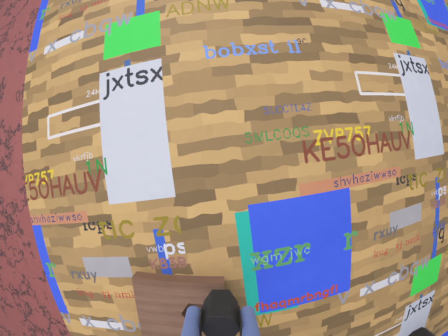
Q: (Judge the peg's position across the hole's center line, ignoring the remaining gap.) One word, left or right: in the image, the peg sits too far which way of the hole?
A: right

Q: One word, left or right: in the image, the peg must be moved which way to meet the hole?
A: left

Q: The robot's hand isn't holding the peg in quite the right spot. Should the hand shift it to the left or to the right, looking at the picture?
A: It should shift it to the left.

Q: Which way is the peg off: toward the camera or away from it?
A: Toward the camera, 22.1 mm.
